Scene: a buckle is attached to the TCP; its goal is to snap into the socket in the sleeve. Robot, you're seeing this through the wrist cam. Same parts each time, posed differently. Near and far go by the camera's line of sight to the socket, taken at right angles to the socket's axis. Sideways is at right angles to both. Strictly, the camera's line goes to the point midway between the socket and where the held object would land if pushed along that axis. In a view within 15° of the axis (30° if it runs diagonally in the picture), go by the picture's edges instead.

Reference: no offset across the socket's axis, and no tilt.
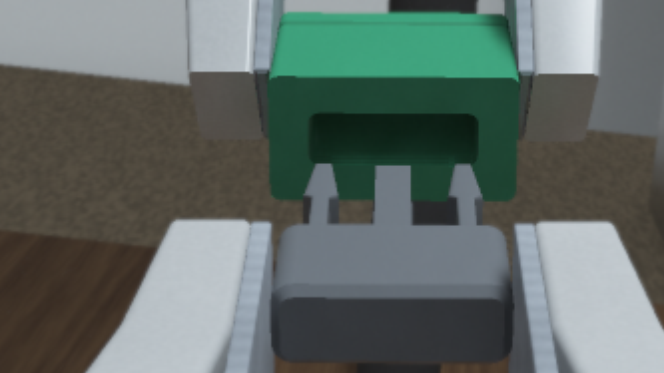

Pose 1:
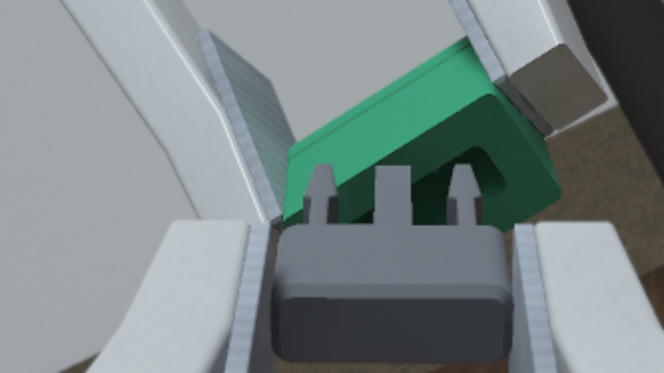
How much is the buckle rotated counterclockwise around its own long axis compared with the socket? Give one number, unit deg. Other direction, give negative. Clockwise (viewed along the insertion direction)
-34

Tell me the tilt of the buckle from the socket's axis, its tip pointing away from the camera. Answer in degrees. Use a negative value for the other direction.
-2

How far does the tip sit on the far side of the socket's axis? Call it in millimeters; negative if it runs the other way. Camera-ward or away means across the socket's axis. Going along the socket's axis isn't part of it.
-7

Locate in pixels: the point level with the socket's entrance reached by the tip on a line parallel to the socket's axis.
(390, 161)

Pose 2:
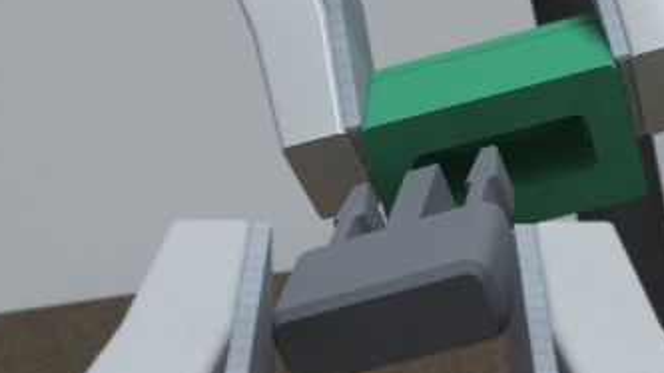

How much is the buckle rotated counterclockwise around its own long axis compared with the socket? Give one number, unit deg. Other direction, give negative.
6

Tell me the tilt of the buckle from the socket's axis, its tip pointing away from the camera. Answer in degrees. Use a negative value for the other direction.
-5

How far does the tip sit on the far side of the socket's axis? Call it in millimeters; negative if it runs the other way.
2

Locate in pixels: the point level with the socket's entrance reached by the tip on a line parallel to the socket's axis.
(432, 179)

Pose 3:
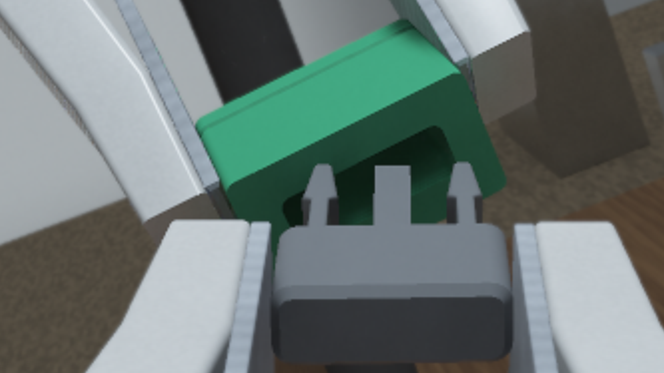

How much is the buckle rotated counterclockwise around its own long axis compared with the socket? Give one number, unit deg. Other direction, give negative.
-21

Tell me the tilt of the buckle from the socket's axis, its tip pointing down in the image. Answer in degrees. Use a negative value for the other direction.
-3

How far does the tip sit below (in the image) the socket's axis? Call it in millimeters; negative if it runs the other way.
-1

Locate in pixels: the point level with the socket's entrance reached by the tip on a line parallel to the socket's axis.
(385, 177)

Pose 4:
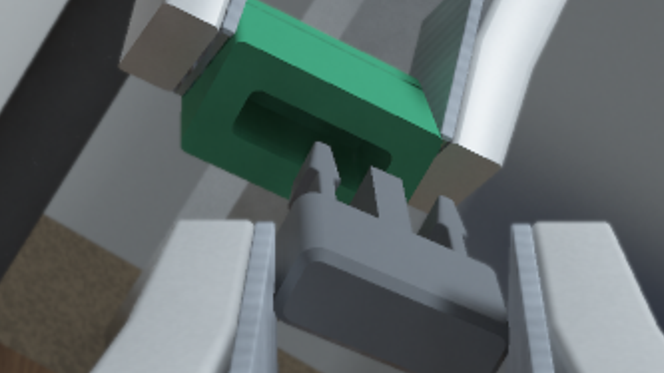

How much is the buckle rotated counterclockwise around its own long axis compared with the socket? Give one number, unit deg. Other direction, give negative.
2

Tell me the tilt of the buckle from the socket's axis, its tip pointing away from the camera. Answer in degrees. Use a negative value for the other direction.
-1

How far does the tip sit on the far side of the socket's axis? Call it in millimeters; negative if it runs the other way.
-2

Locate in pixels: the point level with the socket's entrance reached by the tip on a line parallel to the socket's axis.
(354, 117)

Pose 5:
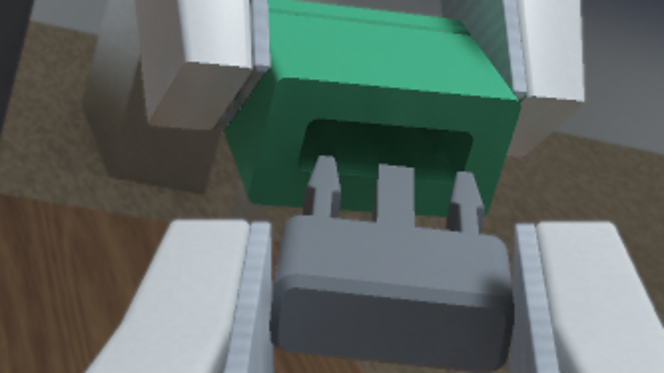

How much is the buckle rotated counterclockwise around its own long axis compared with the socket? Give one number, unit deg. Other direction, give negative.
7

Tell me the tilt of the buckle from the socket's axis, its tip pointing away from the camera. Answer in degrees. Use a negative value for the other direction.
12

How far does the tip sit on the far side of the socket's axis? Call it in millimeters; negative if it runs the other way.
2

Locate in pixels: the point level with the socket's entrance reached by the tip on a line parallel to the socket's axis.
(381, 166)

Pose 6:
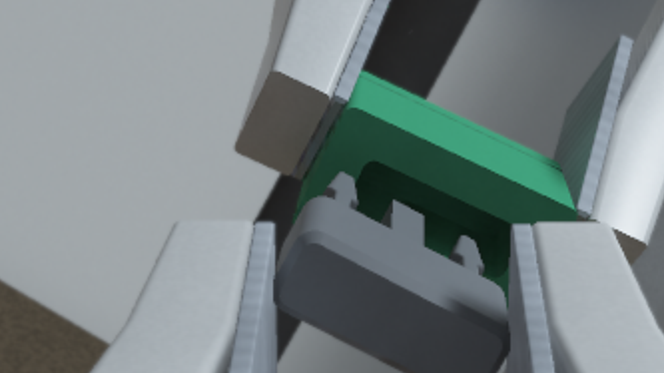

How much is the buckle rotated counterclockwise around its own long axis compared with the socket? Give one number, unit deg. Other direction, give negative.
-3

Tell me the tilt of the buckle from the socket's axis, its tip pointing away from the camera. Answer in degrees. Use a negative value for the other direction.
0

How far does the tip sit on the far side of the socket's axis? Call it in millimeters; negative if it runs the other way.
-1

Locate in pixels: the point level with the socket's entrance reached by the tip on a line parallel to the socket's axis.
(396, 215)

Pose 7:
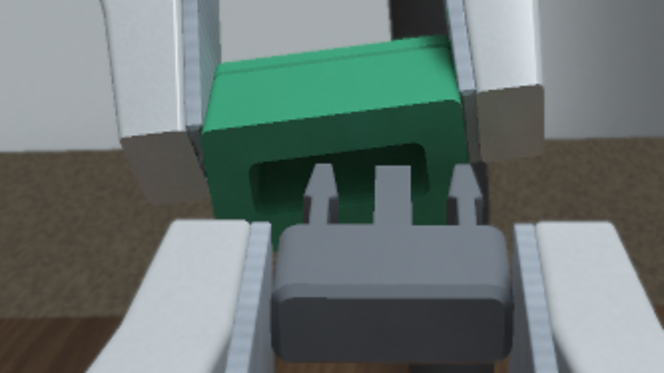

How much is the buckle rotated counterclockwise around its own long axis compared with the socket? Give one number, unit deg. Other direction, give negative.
-8

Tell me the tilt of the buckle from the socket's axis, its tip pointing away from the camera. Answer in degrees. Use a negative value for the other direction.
-1

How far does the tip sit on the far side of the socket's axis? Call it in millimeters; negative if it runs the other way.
-1

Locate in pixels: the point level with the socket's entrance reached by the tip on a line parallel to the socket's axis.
(392, 172)
